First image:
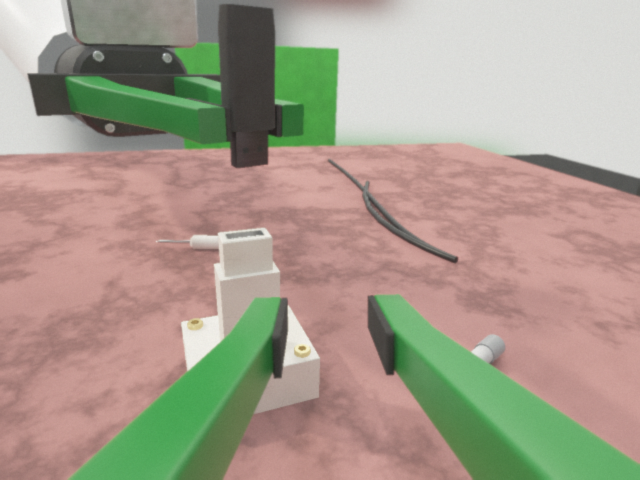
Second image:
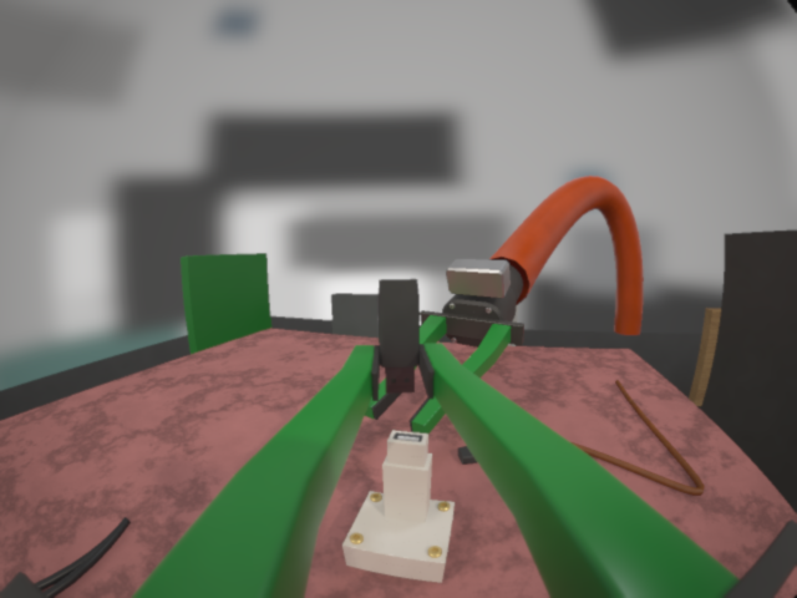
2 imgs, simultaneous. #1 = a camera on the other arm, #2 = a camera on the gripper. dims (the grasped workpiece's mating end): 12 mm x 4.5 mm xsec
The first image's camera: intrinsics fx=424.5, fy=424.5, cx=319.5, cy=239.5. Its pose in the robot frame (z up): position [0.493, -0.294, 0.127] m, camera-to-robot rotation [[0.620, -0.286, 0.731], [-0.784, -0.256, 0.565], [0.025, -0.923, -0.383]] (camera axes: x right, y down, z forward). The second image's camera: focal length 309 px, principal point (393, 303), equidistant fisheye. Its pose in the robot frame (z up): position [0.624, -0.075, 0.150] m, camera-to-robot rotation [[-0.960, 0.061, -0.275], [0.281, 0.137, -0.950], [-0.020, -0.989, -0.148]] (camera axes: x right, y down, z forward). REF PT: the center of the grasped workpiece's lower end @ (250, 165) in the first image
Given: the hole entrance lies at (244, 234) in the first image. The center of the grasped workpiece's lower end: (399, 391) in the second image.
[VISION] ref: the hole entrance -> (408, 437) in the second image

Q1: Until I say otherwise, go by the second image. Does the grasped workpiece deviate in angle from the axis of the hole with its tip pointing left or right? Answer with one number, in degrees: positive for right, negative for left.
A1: 0
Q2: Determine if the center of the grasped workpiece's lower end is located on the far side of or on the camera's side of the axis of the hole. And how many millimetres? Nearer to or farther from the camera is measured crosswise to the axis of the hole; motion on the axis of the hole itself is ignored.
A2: Camera's side, 1.0 mm
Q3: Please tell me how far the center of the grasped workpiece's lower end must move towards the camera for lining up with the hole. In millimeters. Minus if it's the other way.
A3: -1.0
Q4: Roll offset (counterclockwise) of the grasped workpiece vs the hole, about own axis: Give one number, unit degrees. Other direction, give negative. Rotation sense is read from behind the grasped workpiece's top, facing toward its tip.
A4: 16
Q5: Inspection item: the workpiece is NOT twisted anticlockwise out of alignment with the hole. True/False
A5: False
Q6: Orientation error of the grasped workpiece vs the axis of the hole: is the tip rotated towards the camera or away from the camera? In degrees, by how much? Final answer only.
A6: Towards, 2°
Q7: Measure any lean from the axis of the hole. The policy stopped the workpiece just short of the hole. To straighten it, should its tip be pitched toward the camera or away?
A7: Its tip should be pitched away from the camera.
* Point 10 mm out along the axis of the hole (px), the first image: (243, 207)
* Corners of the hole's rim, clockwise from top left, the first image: (225, 234), (260, 230), (264, 235), (227, 239)
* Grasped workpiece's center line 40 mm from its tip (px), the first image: (247, 32)
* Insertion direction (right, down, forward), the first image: [-0.03, 0.92, 0.38]
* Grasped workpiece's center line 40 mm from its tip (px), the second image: (398, 296)
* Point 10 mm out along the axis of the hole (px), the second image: (408, 418)
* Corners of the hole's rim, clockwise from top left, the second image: (395, 432), (422, 435), (420, 441), (393, 438)
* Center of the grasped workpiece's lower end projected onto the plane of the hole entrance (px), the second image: (400, 438)
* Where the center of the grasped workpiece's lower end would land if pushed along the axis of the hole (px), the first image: (252, 232)
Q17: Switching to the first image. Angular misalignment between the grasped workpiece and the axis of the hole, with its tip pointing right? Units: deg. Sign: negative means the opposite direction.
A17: -1
